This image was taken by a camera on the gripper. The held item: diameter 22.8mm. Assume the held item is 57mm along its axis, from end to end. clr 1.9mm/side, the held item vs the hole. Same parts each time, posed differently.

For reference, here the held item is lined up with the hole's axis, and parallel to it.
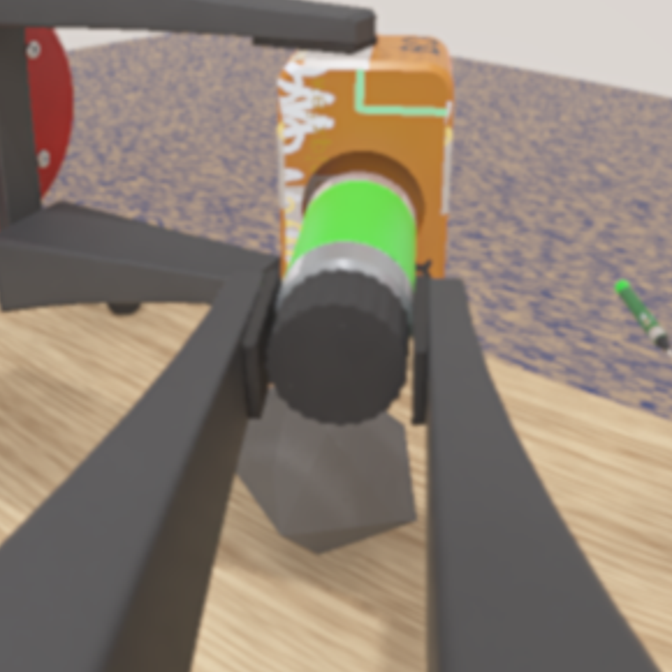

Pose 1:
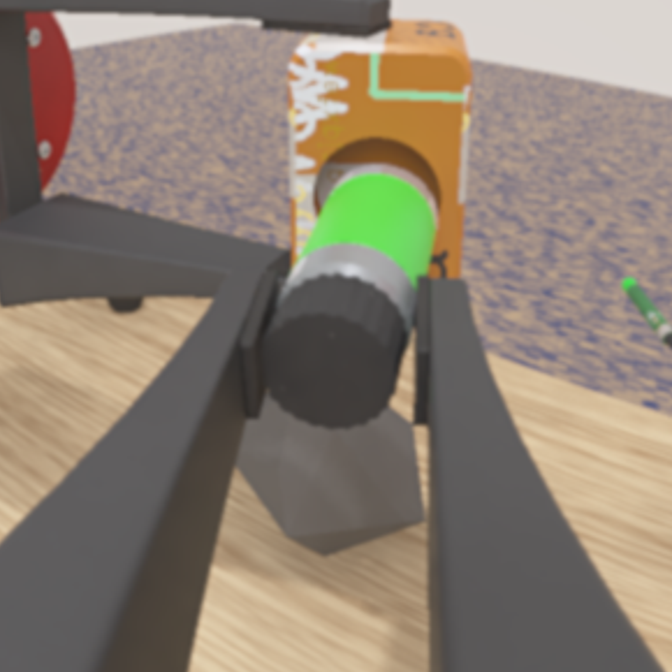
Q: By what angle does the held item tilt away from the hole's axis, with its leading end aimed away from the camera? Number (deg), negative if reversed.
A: -4
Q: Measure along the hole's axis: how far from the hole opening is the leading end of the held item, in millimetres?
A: 1.3 mm

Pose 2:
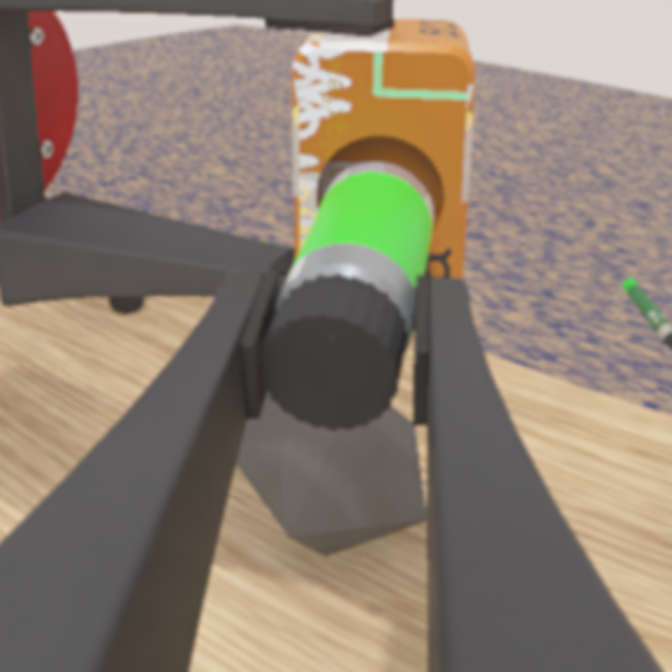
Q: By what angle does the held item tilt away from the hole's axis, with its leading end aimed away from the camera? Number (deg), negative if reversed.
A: -5
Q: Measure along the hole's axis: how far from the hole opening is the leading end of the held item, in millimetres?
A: 1.8 mm

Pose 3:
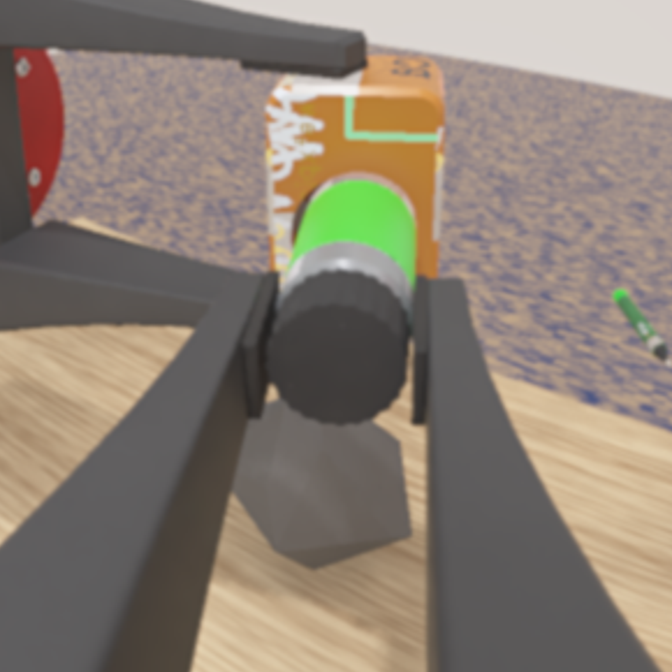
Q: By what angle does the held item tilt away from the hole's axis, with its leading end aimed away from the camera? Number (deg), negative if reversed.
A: 0
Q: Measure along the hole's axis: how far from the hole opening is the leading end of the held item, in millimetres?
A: 1.8 mm

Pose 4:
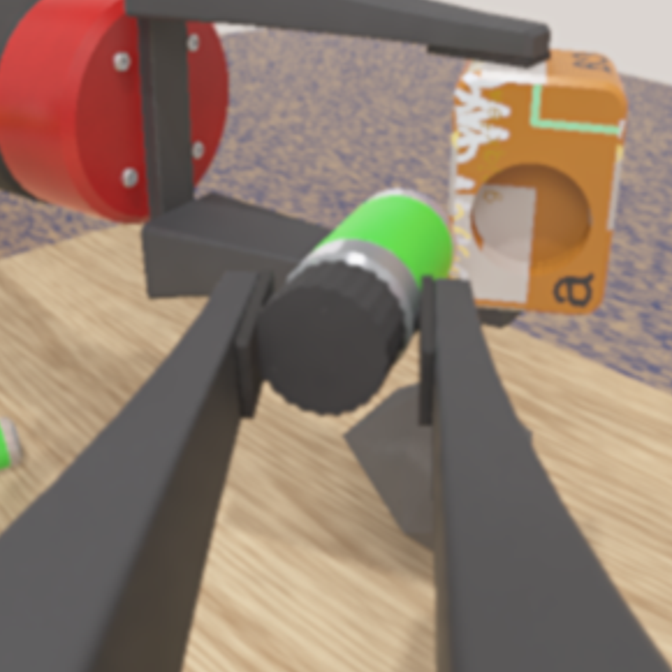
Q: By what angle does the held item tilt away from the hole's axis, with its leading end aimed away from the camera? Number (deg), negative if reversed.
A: 5
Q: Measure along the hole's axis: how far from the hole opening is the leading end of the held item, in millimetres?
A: 12.4 mm

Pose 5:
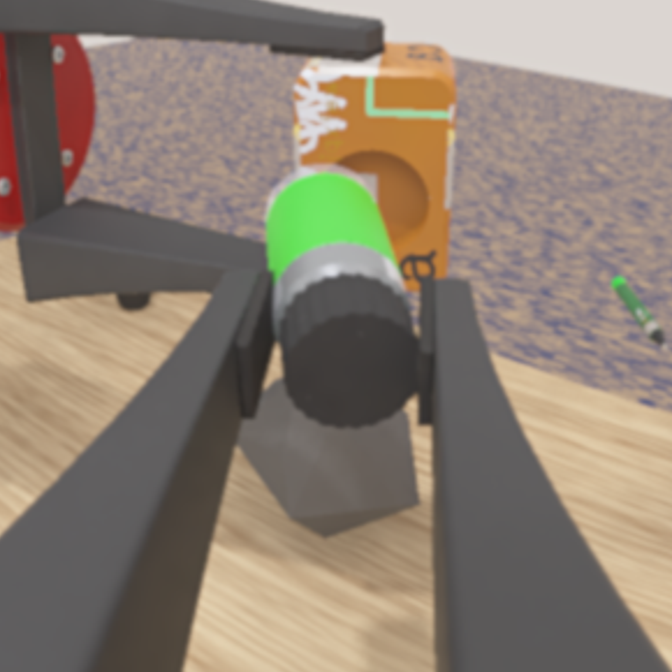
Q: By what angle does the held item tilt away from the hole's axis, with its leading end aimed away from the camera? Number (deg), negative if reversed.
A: -1
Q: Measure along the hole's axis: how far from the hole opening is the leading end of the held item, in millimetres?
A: 23.0 mm

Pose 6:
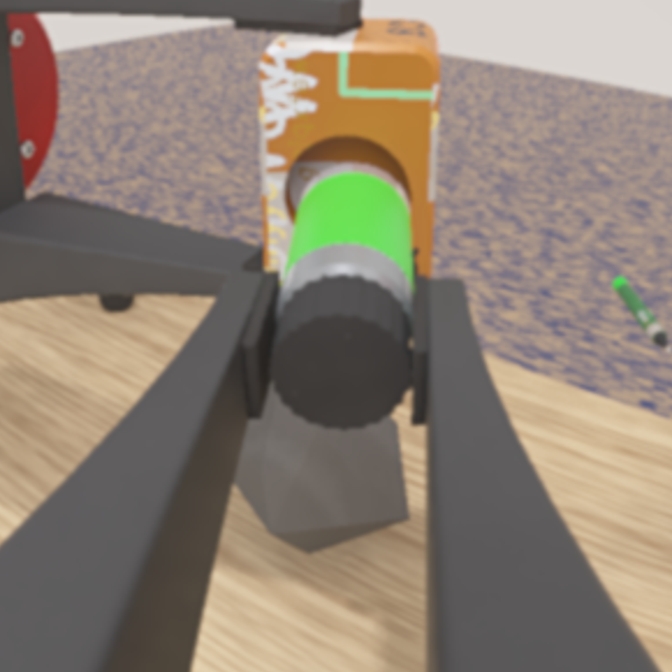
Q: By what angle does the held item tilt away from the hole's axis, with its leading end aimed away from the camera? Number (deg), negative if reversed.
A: -3
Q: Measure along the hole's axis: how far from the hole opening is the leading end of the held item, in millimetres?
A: 2.4 mm

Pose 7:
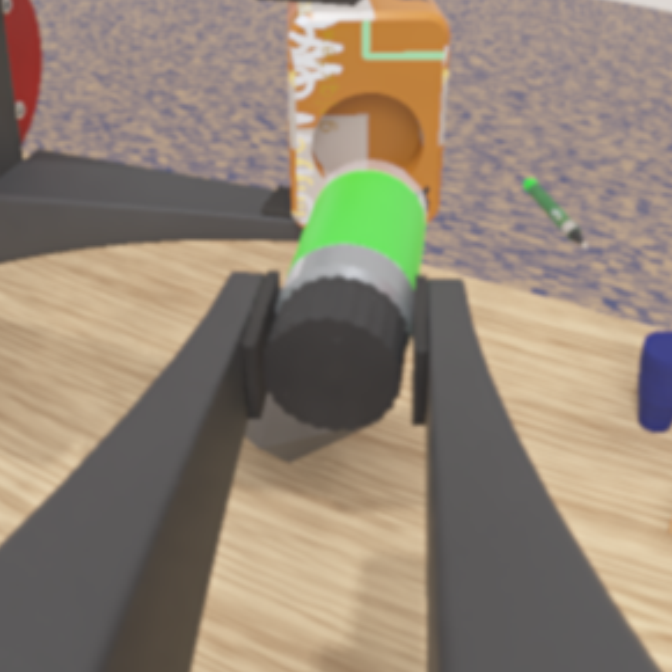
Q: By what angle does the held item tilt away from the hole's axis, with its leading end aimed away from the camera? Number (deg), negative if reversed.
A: 4
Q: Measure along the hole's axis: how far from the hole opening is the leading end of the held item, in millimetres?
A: 29.9 mm
